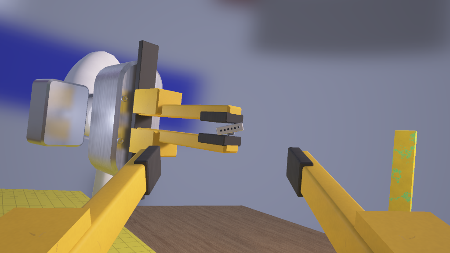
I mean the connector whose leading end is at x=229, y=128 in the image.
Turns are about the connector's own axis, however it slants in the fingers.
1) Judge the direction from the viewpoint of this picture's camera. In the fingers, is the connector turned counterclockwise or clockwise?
counterclockwise
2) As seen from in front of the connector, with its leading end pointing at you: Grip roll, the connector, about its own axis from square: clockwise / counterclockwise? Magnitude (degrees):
counterclockwise, 17 degrees
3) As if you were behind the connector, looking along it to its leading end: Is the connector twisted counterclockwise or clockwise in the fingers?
clockwise
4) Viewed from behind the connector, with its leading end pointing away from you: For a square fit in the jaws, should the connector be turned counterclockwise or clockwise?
counterclockwise
